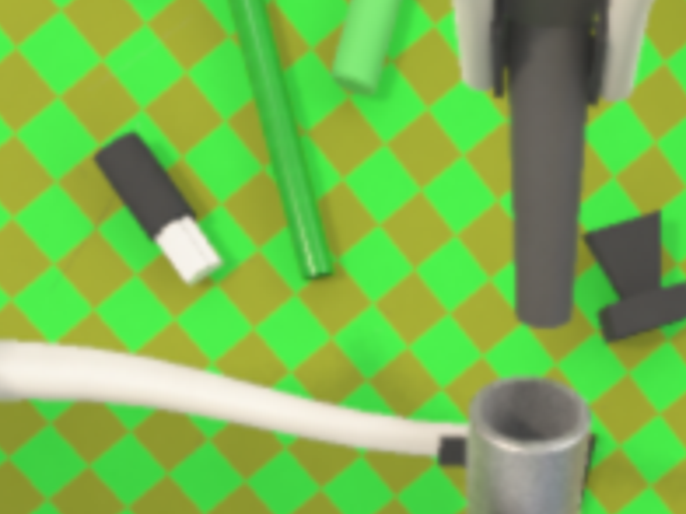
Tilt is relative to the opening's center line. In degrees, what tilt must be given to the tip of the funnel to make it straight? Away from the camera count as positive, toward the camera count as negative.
+2°
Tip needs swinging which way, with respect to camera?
Away from the camera.
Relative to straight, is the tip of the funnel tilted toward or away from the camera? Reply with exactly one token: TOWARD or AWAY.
TOWARD
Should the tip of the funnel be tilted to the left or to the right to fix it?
The tip should be tilted to the left.
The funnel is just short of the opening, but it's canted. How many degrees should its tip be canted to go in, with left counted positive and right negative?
+3°
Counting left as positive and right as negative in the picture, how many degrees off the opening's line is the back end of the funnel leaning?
3°
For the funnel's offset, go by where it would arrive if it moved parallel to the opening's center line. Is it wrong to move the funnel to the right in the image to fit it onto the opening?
Yes
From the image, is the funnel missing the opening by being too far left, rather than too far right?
No
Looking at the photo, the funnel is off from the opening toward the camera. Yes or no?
No
